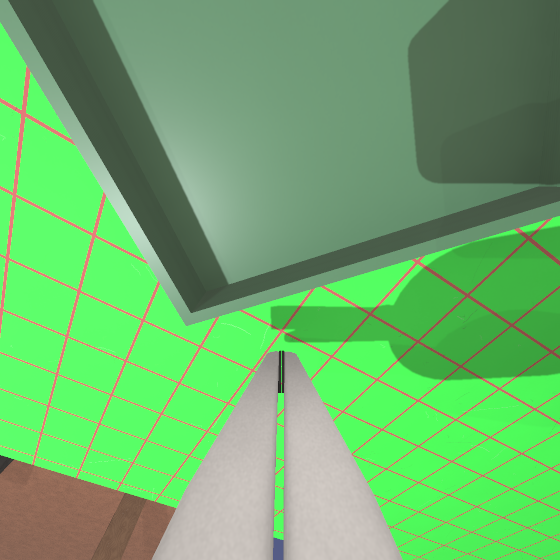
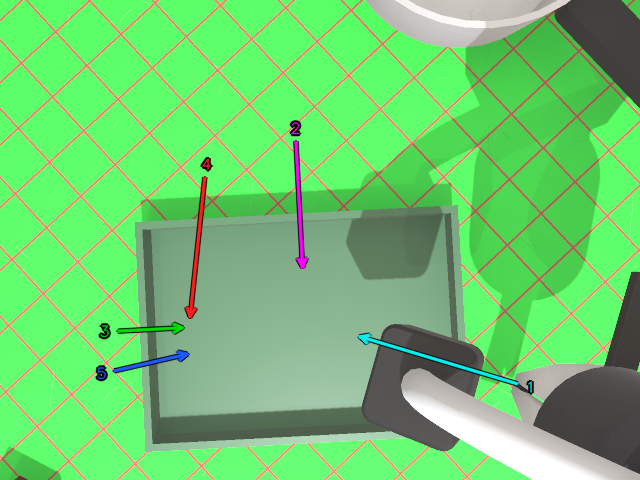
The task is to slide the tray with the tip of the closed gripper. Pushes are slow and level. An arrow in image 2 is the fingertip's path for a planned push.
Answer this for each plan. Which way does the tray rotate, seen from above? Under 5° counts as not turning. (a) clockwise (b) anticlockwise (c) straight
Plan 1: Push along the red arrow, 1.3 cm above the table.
b
